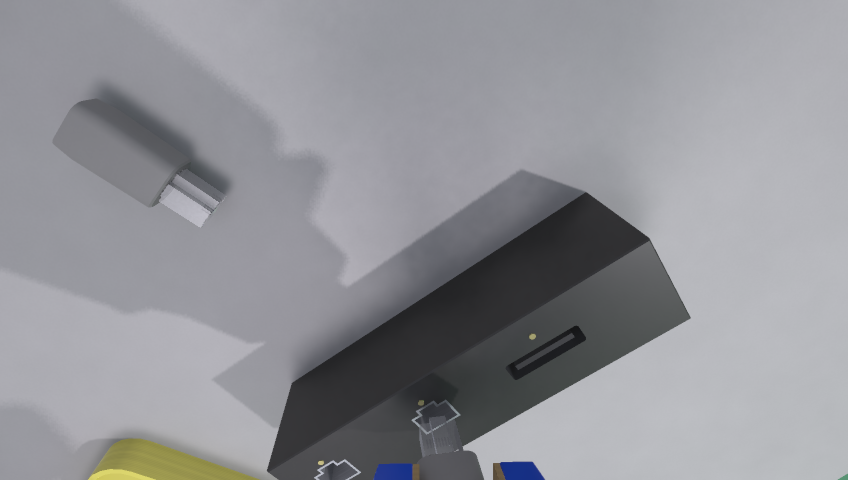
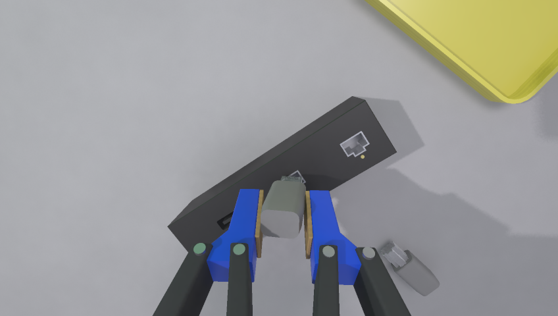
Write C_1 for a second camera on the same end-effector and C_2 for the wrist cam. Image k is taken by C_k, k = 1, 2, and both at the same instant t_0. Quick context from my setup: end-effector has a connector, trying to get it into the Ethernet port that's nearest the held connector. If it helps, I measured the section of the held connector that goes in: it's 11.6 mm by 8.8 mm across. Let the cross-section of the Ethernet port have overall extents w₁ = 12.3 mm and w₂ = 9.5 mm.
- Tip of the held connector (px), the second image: (292, 181)
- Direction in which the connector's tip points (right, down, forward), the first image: [-0.15, -0.35, 0.92]
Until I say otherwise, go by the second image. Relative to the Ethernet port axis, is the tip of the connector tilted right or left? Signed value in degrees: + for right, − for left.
4
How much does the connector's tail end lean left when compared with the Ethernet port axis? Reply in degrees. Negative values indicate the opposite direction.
4
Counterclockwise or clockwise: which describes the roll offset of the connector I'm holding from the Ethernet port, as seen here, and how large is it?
Clockwise, 35°.
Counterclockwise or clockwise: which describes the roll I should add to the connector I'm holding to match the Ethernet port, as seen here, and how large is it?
Counterclockwise, 35°.
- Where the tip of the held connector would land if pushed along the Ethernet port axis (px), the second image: (292, 179)
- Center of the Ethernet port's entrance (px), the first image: (436, 417)
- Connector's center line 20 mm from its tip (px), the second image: (287, 197)
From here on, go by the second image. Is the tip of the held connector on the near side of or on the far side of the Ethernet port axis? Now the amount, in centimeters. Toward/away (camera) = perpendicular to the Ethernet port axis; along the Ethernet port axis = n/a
Near side, 0.1 cm
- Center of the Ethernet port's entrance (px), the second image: (292, 182)
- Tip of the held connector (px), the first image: (437, 429)
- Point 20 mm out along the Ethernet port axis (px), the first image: (443, 473)
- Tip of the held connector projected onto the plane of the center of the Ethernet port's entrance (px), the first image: (435, 420)
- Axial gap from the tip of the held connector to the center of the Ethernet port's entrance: 0.3 cm
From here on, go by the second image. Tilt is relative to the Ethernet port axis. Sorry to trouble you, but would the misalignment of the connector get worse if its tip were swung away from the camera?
No
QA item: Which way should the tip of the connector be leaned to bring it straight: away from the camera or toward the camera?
The tip should be leaned 3° away from the camera.
